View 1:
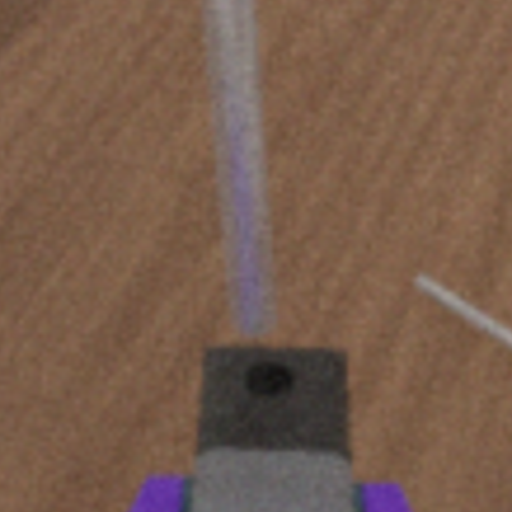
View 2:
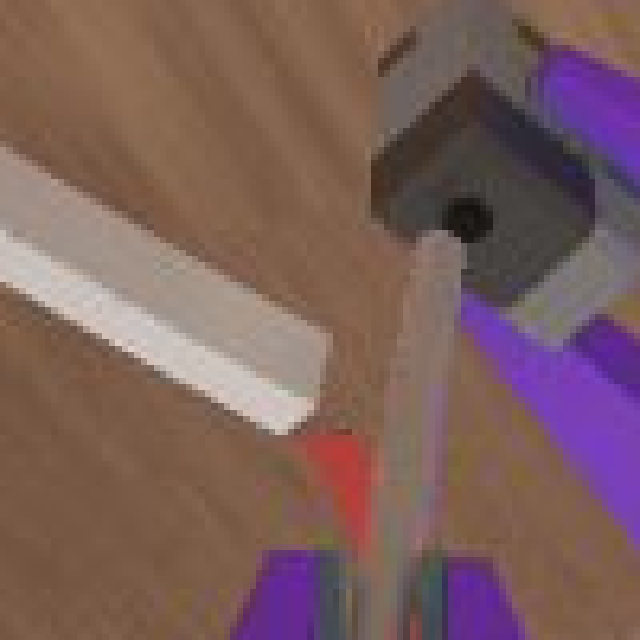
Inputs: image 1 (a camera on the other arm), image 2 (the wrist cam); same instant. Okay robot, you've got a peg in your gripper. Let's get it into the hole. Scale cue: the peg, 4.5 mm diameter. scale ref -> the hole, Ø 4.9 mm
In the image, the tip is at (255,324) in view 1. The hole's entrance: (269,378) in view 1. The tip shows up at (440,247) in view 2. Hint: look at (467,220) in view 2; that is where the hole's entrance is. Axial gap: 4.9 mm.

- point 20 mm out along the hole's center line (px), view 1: (274,204)
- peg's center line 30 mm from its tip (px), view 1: (231,30)
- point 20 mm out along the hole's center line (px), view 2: (471,351)
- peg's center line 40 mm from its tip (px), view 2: (391,559)
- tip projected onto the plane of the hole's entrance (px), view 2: (440,217)
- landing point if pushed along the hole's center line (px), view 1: (254,364)
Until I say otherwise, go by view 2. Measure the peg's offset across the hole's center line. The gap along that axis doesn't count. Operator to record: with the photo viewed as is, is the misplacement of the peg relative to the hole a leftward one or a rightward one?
Leftward
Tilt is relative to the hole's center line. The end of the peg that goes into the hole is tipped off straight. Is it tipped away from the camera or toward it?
toward
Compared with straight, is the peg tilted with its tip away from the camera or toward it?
It's tilted with its tip toward the camera.
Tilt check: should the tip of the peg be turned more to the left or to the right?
left
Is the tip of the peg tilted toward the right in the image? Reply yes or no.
yes
